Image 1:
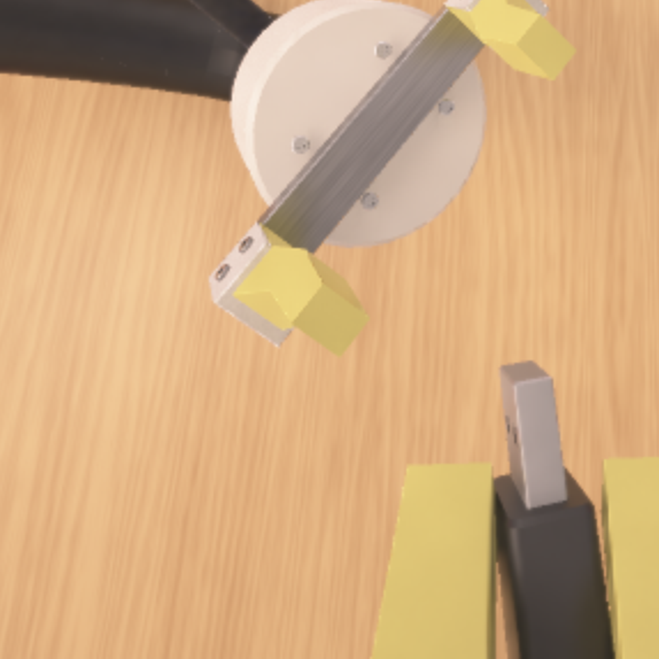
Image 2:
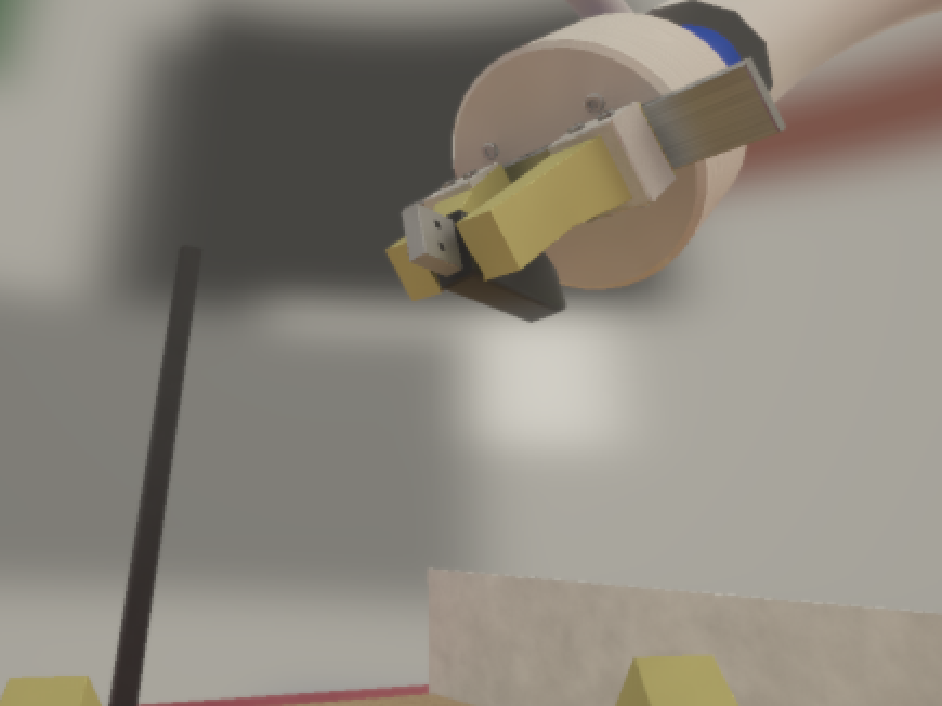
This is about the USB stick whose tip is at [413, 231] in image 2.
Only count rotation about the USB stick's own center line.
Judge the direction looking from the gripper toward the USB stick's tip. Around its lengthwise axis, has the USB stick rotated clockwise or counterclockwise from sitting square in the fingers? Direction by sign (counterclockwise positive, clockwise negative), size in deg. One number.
-11

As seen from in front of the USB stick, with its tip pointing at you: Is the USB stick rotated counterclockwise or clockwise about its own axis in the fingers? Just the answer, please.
counterclockwise

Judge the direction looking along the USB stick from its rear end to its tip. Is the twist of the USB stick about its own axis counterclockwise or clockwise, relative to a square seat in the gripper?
clockwise

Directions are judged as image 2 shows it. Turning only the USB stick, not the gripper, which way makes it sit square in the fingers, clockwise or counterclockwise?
clockwise
